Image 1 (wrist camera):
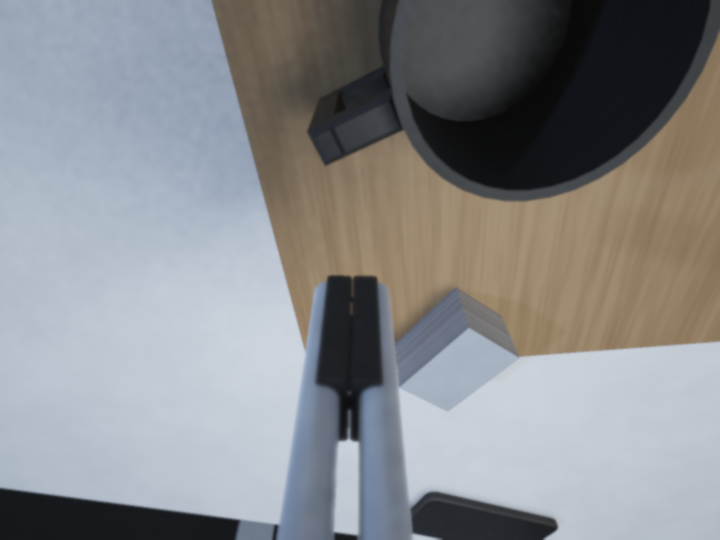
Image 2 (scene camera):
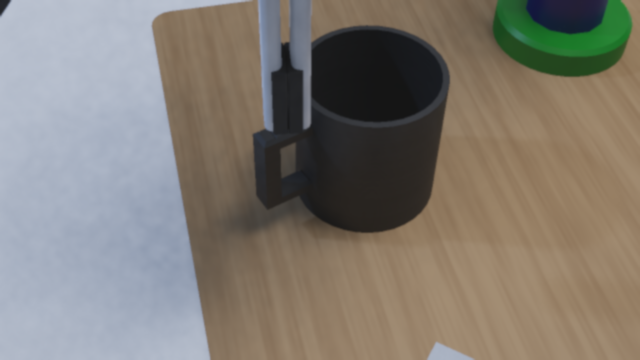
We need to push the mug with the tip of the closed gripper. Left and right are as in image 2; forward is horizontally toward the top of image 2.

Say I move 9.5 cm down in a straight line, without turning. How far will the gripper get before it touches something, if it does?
All the way
